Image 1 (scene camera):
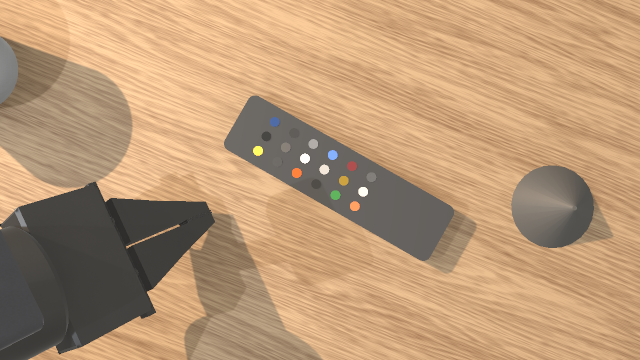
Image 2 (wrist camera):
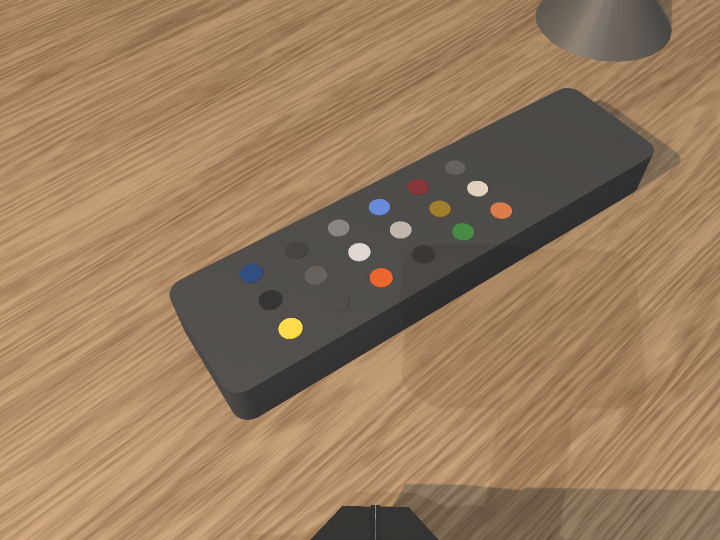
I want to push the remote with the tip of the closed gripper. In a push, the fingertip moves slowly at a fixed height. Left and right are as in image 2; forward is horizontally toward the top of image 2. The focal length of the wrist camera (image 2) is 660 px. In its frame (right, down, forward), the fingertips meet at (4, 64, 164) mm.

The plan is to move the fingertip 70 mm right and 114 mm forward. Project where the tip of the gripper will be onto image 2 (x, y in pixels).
(571, 188)

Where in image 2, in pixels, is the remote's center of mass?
(428, 231)

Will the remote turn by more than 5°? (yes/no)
yes
